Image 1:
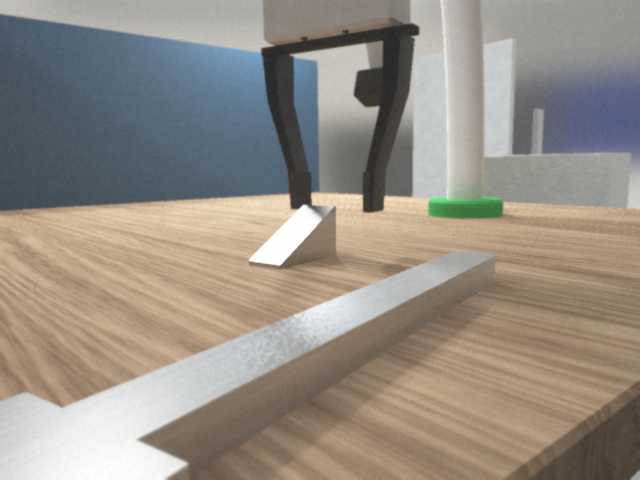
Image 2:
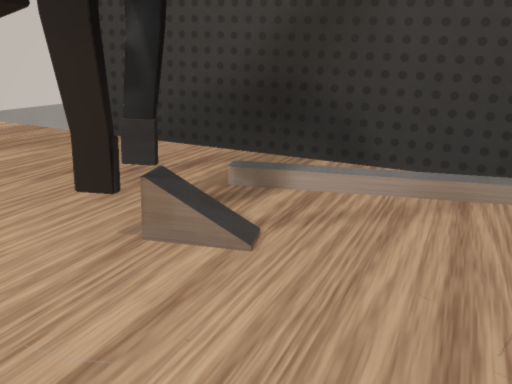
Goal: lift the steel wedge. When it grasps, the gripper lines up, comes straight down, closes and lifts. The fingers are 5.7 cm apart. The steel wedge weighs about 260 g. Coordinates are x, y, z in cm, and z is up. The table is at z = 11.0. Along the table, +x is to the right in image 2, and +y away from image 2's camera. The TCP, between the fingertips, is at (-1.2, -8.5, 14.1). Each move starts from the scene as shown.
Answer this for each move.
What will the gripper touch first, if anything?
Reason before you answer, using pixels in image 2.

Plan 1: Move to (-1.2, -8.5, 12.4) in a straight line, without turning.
Path of the gripper's tip: (121, 175) to (122, 203)
Height above the table: 3.1 cm to 1.4 cm
Nothing is in the way.
Answer: Nothing

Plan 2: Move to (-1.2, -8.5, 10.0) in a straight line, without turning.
Path of the gripper's tip: (121, 175) to (124, 243)
Height above the table: 3.1 cm to -1.0 cm
After 3.2 cm, a finger hits the table at (158, 211).
Answer: The table
